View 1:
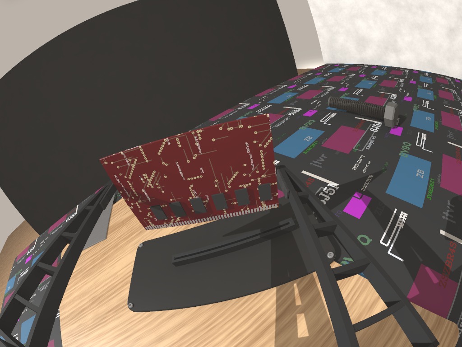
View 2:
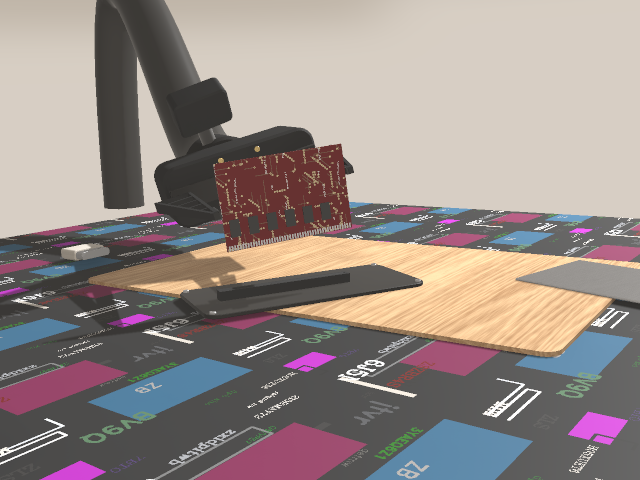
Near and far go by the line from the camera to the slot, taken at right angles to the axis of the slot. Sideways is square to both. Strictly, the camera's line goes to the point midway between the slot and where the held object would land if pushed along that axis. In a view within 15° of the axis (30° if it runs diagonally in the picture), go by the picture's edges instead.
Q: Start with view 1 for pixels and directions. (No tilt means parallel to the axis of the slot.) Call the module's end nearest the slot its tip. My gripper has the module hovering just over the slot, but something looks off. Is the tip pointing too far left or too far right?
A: Too far left.
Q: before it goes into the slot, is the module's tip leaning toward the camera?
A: no
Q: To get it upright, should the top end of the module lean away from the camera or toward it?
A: away
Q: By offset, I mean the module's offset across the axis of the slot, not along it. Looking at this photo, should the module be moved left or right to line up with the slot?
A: It should be moved right.
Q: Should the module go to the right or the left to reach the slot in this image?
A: The right
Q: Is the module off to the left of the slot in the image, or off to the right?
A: It's off to the left.
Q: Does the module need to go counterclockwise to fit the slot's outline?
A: Yes
